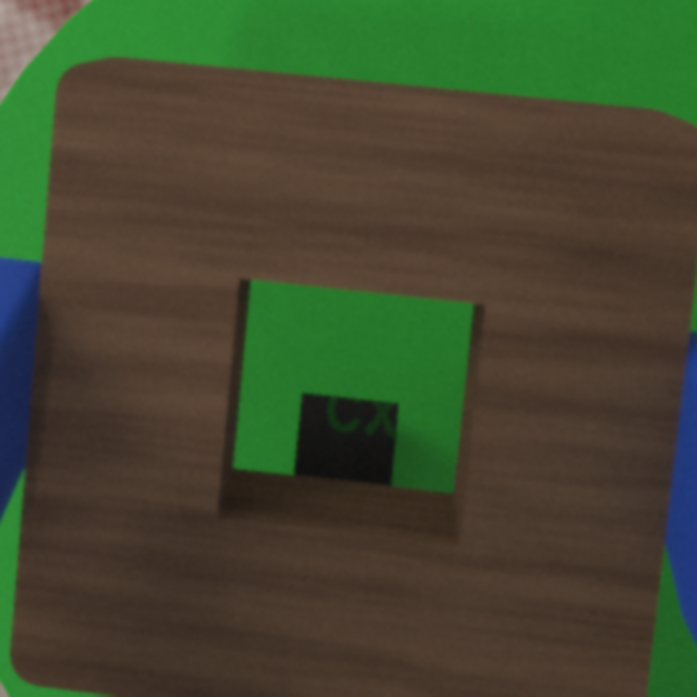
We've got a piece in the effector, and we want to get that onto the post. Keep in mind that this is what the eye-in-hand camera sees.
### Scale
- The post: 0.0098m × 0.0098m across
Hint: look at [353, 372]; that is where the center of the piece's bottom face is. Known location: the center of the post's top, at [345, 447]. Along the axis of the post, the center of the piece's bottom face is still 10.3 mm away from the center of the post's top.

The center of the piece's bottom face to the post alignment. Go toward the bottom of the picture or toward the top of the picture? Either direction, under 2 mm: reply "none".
Down
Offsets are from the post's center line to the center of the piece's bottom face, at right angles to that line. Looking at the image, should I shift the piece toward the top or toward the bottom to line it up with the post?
Shift it toward the bottom of the image.
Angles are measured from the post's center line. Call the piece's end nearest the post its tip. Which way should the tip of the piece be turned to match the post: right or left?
Left
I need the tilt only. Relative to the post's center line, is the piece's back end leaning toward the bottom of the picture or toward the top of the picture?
Down
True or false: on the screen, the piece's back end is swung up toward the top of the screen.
False
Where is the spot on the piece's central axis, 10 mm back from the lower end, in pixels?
[350, 399]
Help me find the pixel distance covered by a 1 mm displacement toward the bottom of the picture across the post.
10.3
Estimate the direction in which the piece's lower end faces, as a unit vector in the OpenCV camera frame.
[0.07, -0.08, 0.99]
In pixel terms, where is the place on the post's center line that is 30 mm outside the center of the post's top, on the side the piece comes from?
[351, 441]
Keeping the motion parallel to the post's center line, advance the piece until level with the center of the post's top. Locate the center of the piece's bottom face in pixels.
[351, 379]
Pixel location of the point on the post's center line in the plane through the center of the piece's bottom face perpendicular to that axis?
[347, 445]
